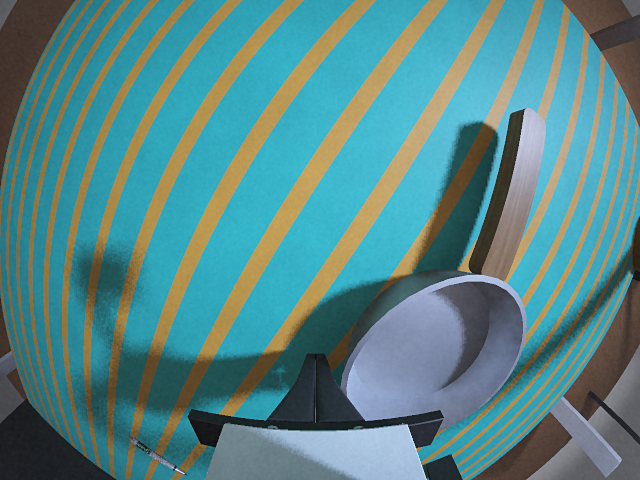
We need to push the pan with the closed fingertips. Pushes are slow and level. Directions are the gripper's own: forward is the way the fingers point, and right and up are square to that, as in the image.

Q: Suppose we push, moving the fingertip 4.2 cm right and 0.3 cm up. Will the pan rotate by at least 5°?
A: No.

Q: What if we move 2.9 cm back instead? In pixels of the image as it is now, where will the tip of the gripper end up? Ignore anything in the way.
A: (316, 386)
